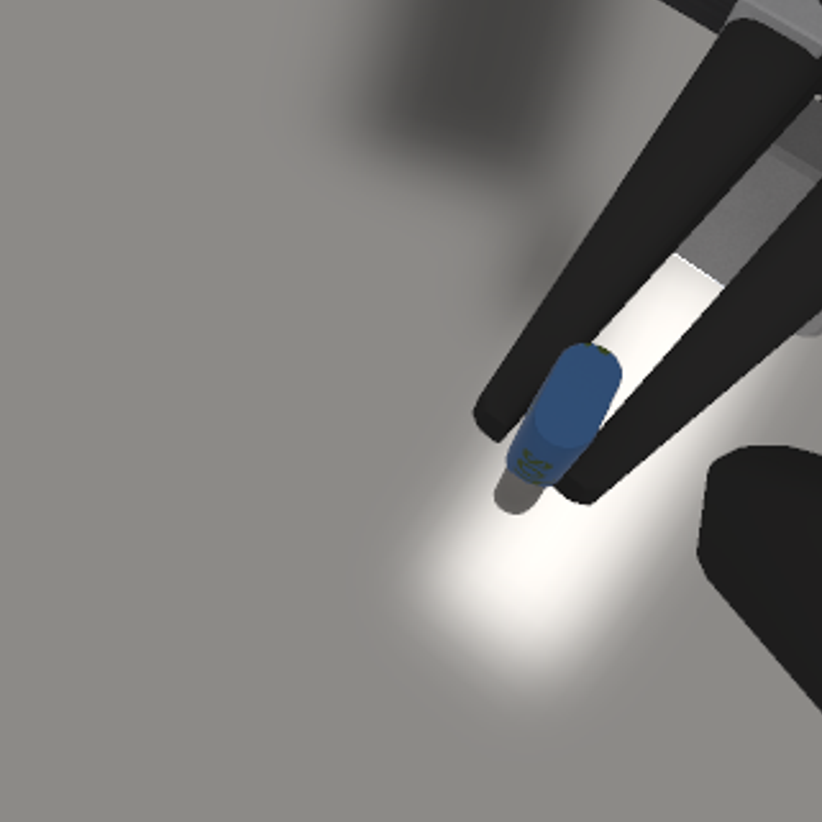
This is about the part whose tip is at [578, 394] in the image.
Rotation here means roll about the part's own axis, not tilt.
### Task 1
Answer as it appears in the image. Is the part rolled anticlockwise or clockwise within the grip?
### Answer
Anticlockwise

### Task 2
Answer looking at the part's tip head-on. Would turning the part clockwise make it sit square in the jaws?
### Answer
Yes

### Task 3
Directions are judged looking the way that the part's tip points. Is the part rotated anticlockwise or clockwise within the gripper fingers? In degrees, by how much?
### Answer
14.2° clockwise

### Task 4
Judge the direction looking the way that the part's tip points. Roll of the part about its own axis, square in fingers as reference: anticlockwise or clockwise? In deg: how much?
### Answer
14.2° clockwise
